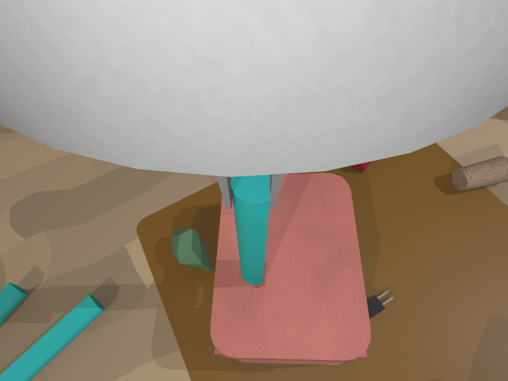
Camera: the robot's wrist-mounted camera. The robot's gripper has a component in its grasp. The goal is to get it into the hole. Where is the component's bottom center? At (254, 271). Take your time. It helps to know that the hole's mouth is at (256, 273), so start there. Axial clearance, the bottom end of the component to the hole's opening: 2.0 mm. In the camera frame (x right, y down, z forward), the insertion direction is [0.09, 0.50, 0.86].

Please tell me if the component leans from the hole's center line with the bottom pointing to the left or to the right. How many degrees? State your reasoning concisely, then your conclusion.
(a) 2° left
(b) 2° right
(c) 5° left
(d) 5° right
Bottom at (254, 271)
50 mm back along its center line: (255, 240)
If it were straight, that would be at (245, 240)
The difference has a component of 9.5 px to the right
At about 2.1 px/mm, that's 9.5 / 2.1 = 4.5 mm
Its upper end leans asin(4.5 / 50) = 5° that way, so its bottom points to the left
Answer: c
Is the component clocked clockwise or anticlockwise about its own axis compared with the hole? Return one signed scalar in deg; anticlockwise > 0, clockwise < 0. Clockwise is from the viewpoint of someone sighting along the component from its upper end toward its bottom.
1
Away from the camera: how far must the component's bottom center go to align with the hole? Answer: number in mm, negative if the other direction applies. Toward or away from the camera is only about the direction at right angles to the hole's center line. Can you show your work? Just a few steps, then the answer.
Bottom at (254, 271), hole at (256, 273)
Gap along the axis ≈ 2.0 mm
Pushed straight in, it lands at (255, 272)
Its miss has a component of 1.8 px further from the camera
Scale that way ≈ 1.59 px/mm
Offset = 1.8 / 1.59 = 1.1 mm
Answer: -1.1
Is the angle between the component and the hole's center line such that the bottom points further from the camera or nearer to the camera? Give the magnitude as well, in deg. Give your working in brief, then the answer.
Bottom at (254, 271)
50 mm back along its center line: (255, 240)
If it were straight, that would be at (245, 240)
The difference has a component of 2.8 px nearer to the camera
At about 1.94 px/mm, that's 2.8 / 1.94 = 1.4 mm
Its upper end leans asin(1.4 / 50) = 2° that way, so its bottom points further from the camera
Answer: Further, 2°
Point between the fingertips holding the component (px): (250, 200)
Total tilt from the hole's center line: 5°
